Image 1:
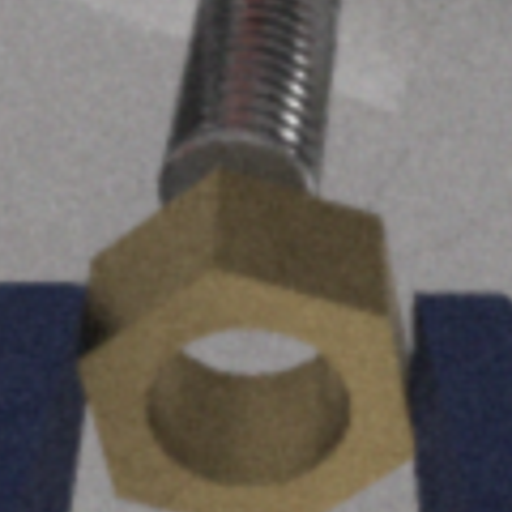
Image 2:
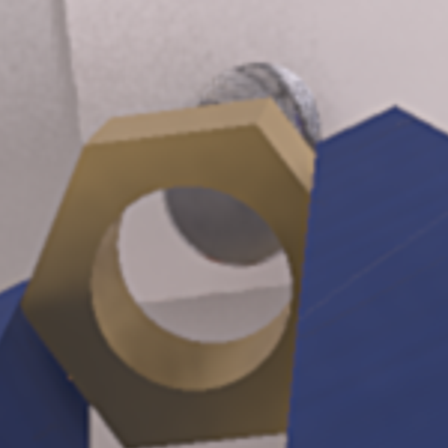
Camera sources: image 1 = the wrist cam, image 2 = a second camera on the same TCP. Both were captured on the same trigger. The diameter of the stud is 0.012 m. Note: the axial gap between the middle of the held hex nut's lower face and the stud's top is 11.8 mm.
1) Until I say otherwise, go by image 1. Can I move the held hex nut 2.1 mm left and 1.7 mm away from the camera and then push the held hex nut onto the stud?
No. Swing the held hex nut's back end 5° left and 2° away from the camera, pivoting on its leading end. Then make that move, and push it straight on.
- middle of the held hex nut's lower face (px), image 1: (251, 300)
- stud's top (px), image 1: (236, 201)
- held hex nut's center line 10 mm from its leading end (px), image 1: (248, 408)
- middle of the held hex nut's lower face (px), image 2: (210, 248)
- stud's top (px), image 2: (239, 188)
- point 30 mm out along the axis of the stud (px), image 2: (215, 264)
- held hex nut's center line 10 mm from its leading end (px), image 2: (191, 286)
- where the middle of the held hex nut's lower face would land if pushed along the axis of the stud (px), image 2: (220, 219)
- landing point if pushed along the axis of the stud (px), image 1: (268, 187)
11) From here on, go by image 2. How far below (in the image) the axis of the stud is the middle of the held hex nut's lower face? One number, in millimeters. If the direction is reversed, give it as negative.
2.3
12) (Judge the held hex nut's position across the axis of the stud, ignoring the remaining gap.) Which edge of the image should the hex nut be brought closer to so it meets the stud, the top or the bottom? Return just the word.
top
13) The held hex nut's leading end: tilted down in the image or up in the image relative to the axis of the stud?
up
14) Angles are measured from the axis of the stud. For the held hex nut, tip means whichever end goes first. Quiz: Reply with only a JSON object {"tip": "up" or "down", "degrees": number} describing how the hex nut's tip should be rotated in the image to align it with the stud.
{"tip": "down", "degrees": 4}
